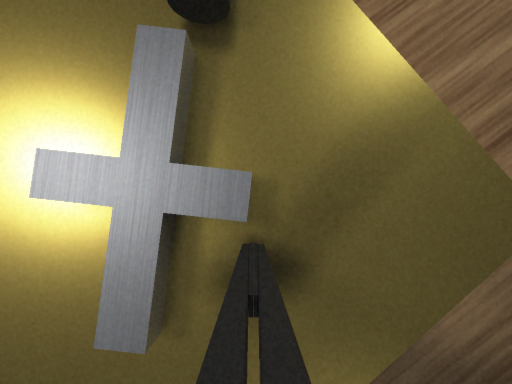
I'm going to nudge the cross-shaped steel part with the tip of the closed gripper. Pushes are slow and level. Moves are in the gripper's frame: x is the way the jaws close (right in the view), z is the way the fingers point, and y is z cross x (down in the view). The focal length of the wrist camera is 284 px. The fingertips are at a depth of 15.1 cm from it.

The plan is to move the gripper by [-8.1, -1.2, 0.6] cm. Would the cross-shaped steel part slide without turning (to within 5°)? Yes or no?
No
